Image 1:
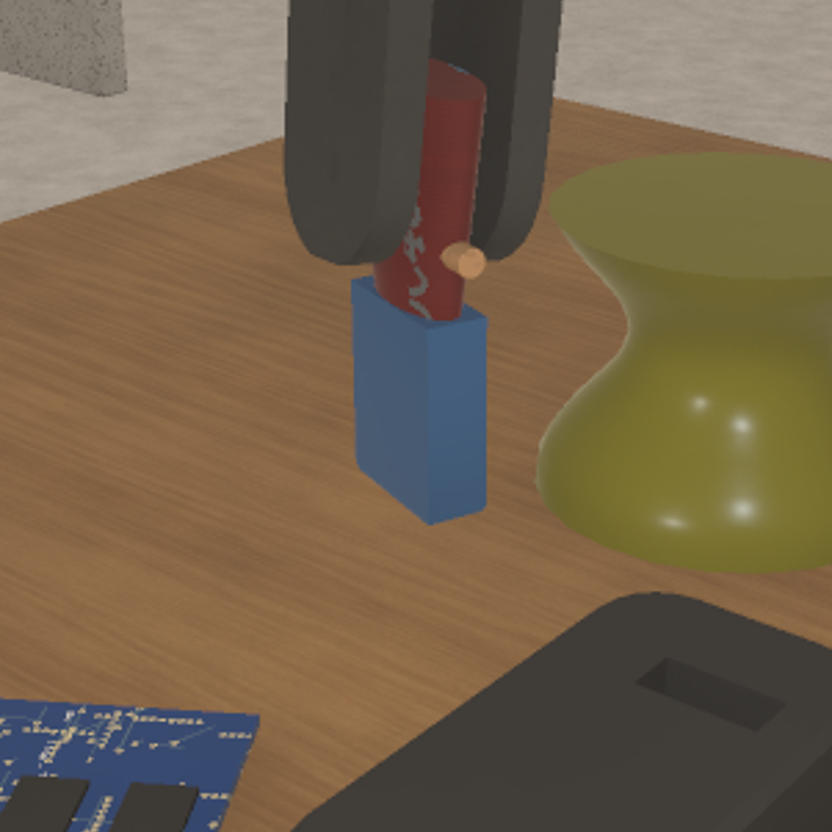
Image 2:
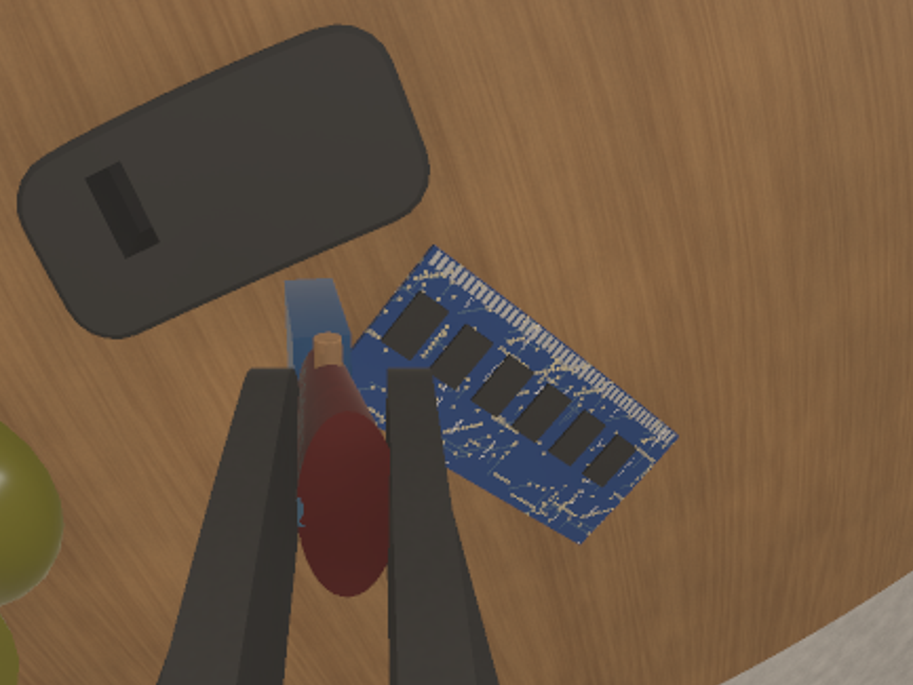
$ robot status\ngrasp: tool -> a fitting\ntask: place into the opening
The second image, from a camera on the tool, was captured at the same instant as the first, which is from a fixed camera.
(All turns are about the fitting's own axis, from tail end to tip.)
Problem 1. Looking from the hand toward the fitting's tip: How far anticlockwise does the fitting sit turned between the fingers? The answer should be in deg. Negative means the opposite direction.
0
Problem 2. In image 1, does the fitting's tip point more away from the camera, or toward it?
Away
